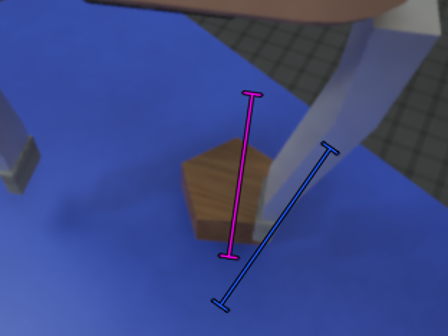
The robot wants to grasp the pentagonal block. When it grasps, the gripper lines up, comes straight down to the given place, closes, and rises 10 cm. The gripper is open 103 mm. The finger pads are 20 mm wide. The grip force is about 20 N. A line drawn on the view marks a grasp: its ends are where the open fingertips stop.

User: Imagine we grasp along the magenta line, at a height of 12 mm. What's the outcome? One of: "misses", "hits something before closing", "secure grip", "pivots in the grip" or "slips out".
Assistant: secure grip
